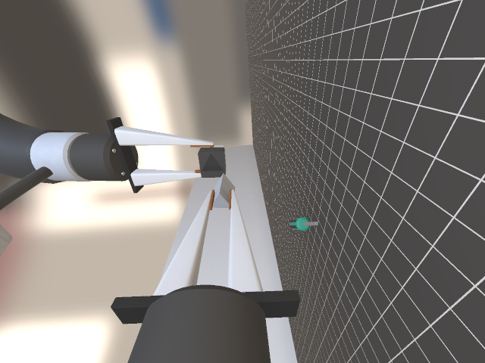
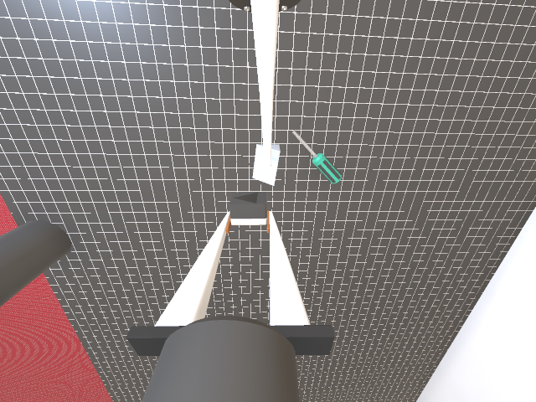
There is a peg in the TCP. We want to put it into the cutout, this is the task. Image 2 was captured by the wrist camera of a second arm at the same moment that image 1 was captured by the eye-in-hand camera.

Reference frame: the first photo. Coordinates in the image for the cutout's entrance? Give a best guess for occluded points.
[212, 165]
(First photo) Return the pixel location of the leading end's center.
[224, 182]
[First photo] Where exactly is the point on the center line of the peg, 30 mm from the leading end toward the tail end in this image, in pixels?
[221, 199]
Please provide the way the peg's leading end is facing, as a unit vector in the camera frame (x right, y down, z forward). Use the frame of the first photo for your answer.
[0.04, -0.64, 0.77]
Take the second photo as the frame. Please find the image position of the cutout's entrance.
[249, 197]
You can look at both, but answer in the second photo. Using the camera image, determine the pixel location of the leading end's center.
[266, 179]
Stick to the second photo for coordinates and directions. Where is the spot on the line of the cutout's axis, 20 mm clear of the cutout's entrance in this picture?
[248, 179]
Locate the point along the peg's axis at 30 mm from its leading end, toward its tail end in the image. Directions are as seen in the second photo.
[271, 152]
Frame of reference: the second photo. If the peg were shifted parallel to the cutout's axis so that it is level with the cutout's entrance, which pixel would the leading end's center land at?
[266, 191]
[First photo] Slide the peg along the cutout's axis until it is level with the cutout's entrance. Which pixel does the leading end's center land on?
[225, 177]
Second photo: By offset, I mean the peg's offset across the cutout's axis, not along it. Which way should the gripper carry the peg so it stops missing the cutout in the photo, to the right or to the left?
It should carry it to the left.
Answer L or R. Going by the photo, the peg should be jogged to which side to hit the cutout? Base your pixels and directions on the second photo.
L
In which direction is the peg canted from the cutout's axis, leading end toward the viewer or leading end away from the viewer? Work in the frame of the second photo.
Away
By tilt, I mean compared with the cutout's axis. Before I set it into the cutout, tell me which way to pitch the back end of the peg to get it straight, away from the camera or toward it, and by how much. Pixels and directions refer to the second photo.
Away from the camera by 5°
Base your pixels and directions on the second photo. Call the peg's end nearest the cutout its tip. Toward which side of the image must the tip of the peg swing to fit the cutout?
Right
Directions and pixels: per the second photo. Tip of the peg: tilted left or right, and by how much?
Left by 9°
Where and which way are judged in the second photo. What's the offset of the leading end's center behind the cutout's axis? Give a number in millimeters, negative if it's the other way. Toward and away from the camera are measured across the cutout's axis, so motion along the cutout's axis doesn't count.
+14.1
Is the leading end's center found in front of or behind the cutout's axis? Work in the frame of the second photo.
Behind
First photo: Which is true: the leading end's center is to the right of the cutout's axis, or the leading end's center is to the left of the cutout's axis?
Right
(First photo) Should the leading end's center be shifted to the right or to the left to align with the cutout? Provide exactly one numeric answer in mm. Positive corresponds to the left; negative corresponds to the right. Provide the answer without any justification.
+19.1
